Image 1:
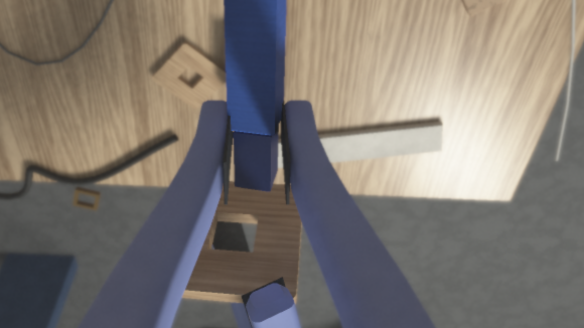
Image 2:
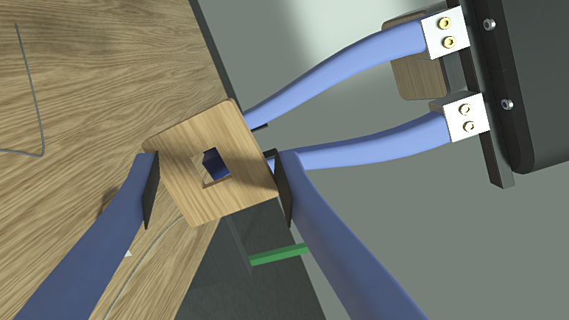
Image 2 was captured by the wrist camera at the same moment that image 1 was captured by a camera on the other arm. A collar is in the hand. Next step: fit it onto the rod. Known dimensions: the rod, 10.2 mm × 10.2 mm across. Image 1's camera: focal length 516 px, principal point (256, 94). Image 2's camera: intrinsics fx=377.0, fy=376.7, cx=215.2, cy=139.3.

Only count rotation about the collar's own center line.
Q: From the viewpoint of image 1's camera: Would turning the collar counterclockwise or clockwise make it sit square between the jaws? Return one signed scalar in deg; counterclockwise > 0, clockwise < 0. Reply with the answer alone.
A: 29
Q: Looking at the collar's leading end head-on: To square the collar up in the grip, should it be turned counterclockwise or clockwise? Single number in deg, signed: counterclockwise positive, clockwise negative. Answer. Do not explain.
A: 29
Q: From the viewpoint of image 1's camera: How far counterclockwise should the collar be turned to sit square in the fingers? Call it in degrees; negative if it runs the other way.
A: 29
